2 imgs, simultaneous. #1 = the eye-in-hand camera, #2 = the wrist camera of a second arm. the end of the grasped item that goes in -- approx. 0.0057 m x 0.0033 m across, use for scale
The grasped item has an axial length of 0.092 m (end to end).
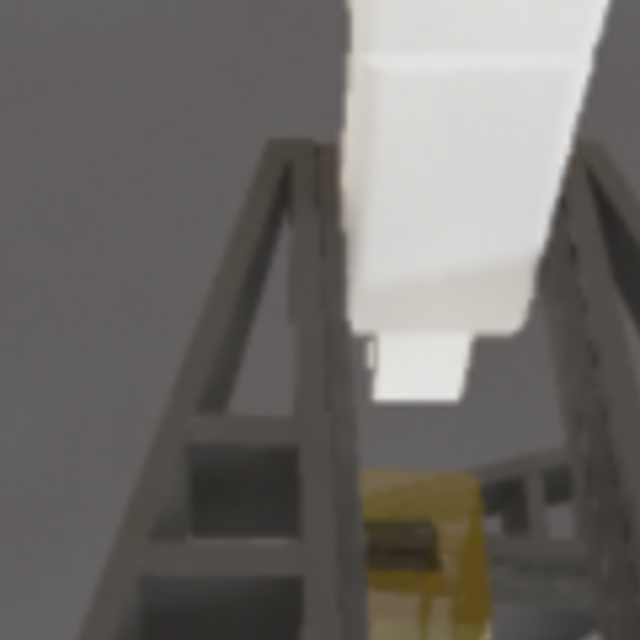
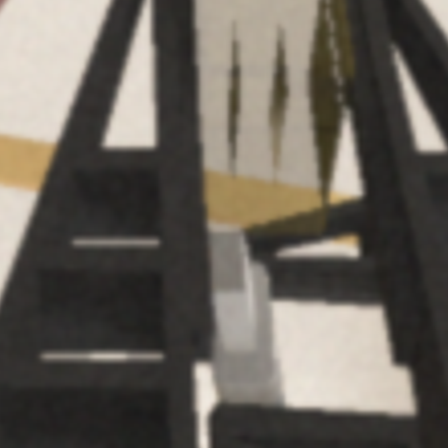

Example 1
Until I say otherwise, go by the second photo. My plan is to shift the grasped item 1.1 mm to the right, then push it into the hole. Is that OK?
No. Tilt the grasped item's back end 6° to the left and 3° toward the viewer, pivoting on its tip. Then make that move, and slide it straight in.
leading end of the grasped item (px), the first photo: (413, 377)
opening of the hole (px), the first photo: (398, 543)
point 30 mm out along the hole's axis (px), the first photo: (433, 342)
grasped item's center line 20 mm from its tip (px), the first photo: (433, 252)
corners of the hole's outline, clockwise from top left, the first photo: (357, 517), (435, 519), (439, 569), (360, 567)
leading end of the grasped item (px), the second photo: (227, 261)
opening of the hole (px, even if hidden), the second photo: (250, 151)
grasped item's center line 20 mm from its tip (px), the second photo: (242, 335)
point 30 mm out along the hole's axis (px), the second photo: (235, 296)
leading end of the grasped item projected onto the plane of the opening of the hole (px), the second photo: (238, 144)
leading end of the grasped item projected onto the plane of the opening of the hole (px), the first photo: (388, 530)
